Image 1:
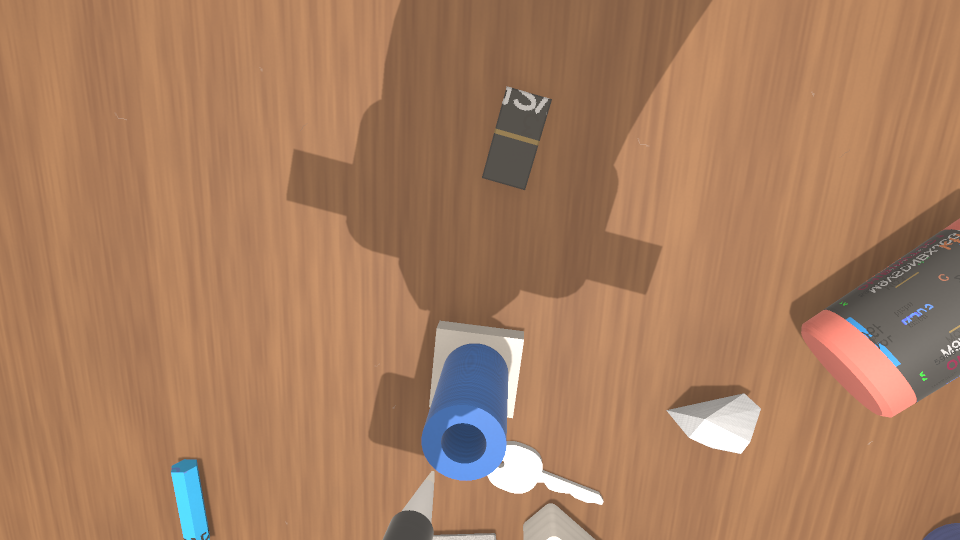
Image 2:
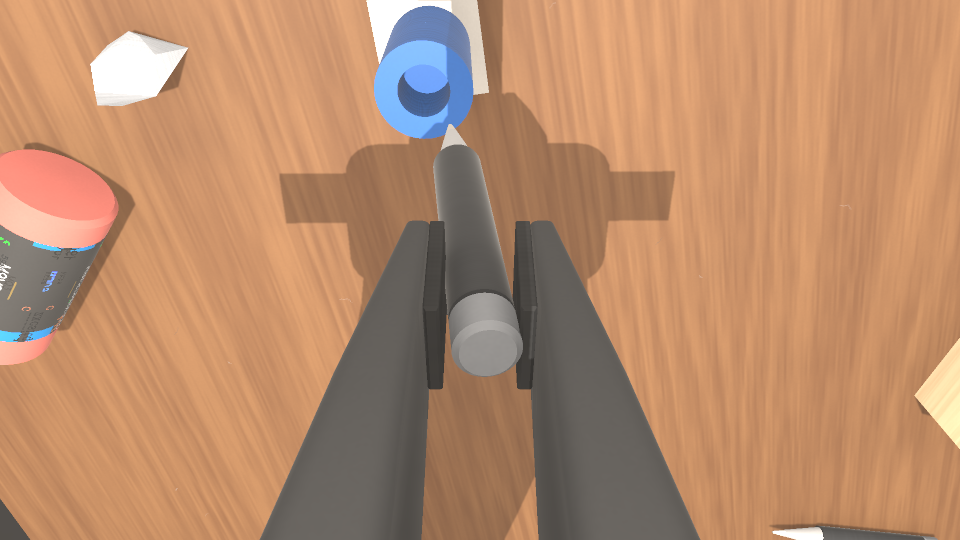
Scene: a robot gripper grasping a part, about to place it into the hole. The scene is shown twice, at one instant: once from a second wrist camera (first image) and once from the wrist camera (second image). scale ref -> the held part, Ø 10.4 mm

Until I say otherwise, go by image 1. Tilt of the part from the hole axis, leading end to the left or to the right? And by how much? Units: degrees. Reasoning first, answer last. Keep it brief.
Leading end at [432, 472]
20 mm back along its center line: [415, 518]
If it were straight, that would be at [420, 524]
The difference has a component of 5.4 px to the left
At about 4.23 px/mm, that's 5.4 / 4.23 = 1.3 mm
Its rear end leans asin(1.3 / 20) = 4° that way, so its leading end points to the right
=> Right, 4 deg

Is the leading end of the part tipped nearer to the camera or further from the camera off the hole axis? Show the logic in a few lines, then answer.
If it were straight, the part would be seen about 36° from end-on
It's seen about 33° from end-on
Its rear end leans 36 - 33 = 3° nearer to the camera, so its leading end points further from the camera
=> Further

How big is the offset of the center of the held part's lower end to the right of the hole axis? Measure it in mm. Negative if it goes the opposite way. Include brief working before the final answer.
Leading end at [432, 472], hole at [463, 443]
Gap along the axis ≈ 21.5 mm
Pushed straight in, it lands at [443, 430]
Its miss has a component of 22.7 px to the left
Scale that way ≈ 3.2 px/mm
Offset = 22.7 / 3.2 = 7.1 mm
=> -7.1

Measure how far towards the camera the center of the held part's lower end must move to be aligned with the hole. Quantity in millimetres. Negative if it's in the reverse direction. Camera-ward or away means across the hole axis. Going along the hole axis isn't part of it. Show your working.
Image 1: leading end at [432, 472], hole at [463, 443]
Image 2: leading end at [450, 125], hole at [423, 91]
Let g be the gap along the axis, d the offset away from image 1's camera, and s the offset to the right in image 1
s ≈ -7.1 mm
In image 1 it looks 8.9 mm out along the axis: 0.54 g + 0.84 d + 0.03 s = 8.9
In image 2 it looks 7.2 mm out along the axis: 0.28 g - 0.94 d + 0.21 s = 7.2
Solving: g = 21.4 mm, d = -2.9 mm
=> -2.9
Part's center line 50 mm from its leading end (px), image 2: [466, 223]
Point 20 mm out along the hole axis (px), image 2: [420, 113]
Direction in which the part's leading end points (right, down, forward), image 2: [-0.10, -0.53, 0.84]
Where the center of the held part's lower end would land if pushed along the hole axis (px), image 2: [450, 100]

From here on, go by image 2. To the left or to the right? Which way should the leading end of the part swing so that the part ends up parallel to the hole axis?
Right

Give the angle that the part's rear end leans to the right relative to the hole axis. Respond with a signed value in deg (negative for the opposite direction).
+4

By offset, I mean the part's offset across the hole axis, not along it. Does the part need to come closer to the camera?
Yes.

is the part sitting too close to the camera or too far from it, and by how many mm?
too far from the camera, 1.8 mm
